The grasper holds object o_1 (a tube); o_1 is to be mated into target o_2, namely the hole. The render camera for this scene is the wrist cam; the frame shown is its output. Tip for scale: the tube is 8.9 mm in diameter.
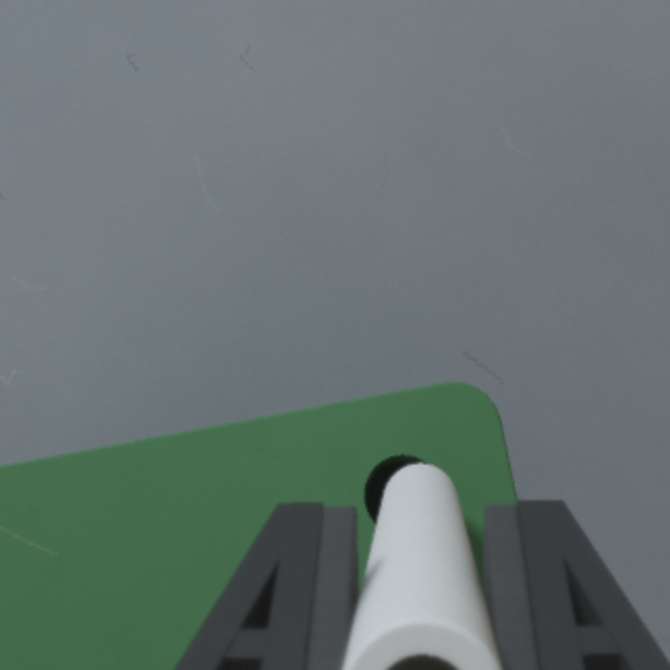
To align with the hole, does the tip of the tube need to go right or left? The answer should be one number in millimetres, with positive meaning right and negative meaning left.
-2
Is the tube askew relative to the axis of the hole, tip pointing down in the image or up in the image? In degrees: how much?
Up, 7°
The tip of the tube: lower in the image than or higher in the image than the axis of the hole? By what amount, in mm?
Lower, 1 mm
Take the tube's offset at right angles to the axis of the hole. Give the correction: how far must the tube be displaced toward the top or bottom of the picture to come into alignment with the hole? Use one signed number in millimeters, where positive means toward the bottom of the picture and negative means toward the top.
-1 mm
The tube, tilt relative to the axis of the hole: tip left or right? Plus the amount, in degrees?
Right, 2°
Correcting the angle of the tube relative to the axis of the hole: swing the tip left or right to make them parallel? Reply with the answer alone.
Left
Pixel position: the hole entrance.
(402, 494)
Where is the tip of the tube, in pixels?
(420, 502)
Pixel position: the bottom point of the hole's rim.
(402, 535)
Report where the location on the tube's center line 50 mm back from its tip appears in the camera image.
(421, 580)
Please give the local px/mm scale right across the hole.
8.1
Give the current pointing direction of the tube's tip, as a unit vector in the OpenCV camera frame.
[0.00, 0.19, 0.98]
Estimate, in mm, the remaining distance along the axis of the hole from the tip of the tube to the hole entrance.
Hard to tell from nearly end-on: about 3 to 20 mm. A side view would settle it.
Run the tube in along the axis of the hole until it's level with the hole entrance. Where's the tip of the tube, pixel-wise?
(419, 503)
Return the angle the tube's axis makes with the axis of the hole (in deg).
8°
